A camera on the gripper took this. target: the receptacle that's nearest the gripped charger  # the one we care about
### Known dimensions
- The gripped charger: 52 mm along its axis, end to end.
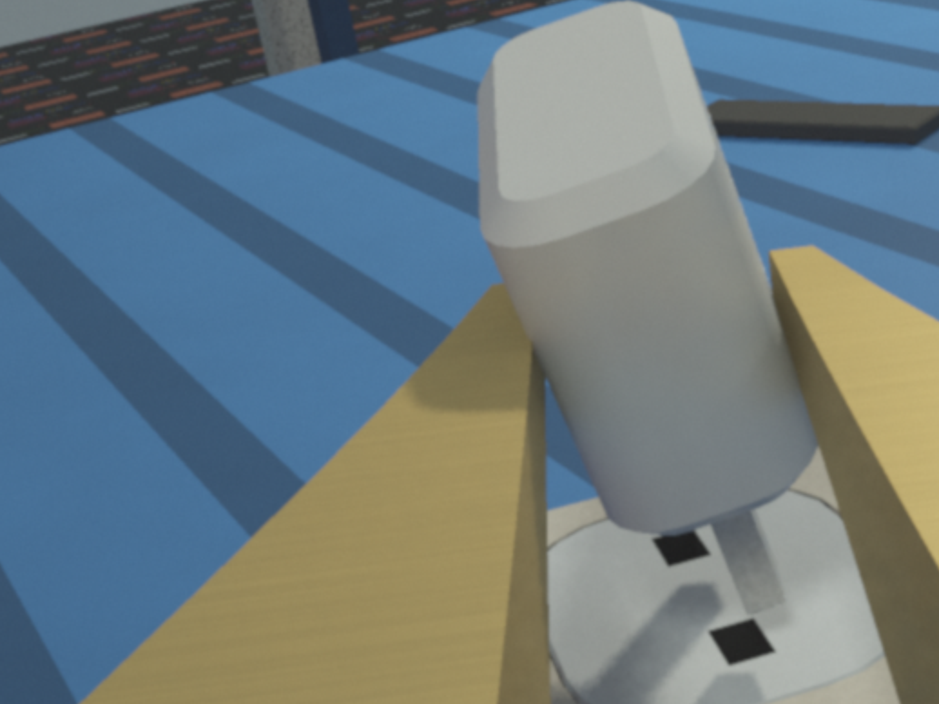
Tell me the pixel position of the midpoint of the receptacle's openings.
(709, 591)
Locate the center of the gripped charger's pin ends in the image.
(747, 526)
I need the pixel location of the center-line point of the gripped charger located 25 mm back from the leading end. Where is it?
(670, 330)
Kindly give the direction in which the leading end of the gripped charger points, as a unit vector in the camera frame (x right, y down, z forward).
[0.31, 0.83, 0.47]
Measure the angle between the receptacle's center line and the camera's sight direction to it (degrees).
60.2
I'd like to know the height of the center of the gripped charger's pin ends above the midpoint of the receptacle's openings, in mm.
7.3
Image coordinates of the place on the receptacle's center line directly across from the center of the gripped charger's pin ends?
(699, 530)
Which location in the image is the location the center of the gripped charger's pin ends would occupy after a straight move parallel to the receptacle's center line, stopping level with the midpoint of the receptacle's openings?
(756, 587)
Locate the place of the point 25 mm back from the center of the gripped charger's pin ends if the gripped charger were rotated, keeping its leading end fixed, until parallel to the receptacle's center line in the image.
(713, 303)
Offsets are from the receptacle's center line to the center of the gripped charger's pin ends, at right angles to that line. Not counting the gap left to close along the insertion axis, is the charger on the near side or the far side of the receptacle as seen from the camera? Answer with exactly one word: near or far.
near
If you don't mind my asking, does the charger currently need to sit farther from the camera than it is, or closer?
farther
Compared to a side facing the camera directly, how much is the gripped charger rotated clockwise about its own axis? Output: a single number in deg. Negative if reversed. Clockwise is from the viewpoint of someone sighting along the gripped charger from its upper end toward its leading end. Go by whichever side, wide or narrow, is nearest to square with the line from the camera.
4.8
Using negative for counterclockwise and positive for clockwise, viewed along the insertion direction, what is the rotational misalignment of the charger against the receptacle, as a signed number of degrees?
+11.9°
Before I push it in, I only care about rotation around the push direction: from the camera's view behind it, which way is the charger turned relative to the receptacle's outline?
Clockwise
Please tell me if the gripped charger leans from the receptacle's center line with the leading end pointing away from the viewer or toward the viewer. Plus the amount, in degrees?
8.7° away
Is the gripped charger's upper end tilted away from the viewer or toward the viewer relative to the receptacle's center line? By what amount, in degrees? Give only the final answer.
8.7° toward
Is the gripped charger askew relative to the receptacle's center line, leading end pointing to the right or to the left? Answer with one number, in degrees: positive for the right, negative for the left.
10.6
